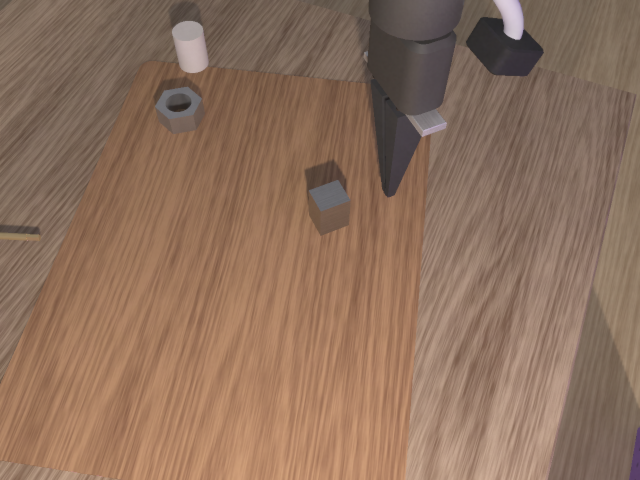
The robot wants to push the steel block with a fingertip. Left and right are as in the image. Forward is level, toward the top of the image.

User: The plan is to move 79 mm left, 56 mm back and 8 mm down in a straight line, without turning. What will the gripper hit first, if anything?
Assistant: The steel block
